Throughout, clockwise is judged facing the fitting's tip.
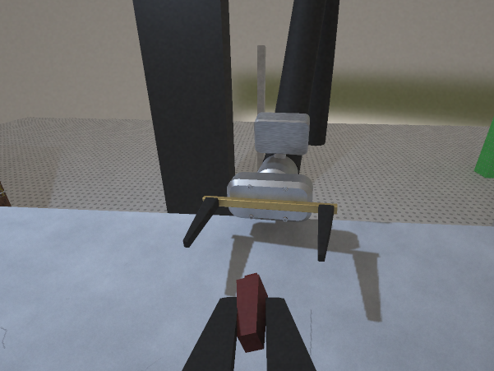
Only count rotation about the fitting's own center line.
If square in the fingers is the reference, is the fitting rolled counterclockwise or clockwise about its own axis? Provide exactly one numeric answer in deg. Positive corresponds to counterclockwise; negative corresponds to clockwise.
-18
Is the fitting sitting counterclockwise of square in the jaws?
No
